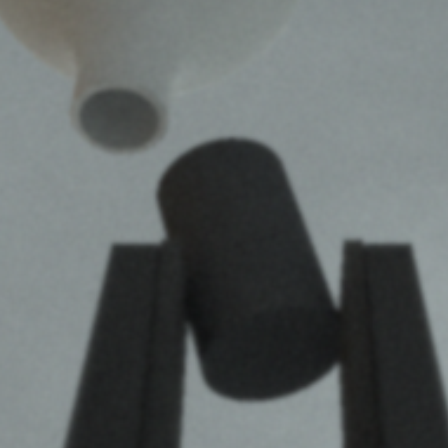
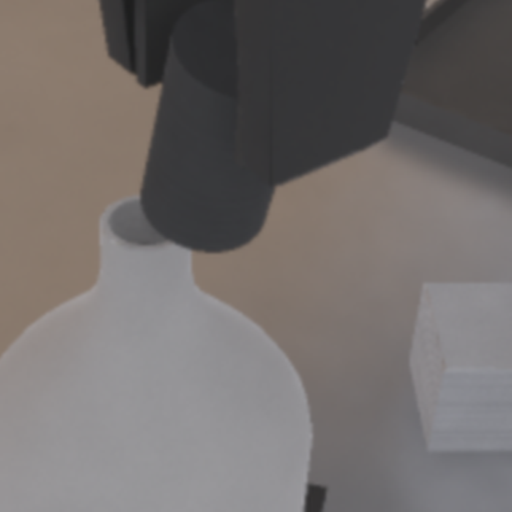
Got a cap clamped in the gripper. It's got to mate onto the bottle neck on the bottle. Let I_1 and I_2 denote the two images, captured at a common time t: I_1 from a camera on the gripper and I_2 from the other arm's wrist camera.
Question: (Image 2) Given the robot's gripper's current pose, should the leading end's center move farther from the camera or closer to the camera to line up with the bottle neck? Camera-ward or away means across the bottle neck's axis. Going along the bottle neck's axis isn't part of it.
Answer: Farther
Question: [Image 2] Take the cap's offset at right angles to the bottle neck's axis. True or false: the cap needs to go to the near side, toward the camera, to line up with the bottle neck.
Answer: False
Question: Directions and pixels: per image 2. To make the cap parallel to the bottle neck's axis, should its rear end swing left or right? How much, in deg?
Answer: 8 degrees left
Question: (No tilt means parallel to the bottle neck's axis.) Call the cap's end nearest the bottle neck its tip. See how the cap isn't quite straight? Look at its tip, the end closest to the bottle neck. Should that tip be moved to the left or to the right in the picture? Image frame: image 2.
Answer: Right
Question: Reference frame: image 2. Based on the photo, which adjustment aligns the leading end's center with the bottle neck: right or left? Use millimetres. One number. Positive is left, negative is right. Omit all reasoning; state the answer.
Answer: 8
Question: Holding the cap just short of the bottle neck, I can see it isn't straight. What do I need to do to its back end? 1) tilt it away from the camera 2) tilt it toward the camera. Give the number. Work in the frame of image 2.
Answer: 1
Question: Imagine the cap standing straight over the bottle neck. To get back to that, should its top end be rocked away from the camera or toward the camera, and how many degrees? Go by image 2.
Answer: Away from the camera, 12 degrees.
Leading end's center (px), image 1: (221, 186)
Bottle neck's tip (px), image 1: (119, 119)
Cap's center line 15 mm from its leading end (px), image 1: (246, 267)
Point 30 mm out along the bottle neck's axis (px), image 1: (98, 279)
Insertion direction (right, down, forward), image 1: [0.00, -0.75, 0.66]
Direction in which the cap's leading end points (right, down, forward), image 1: [-0.24, -0.74, 0.63]
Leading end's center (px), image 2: (203, 204)
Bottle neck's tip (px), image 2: (146, 221)
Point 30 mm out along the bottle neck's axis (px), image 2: (147, 48)
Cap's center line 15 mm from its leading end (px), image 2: (222, 129)
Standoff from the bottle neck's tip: 13 mm
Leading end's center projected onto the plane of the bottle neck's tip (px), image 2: (200, 274)
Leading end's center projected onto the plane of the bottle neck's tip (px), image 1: (223, 123)
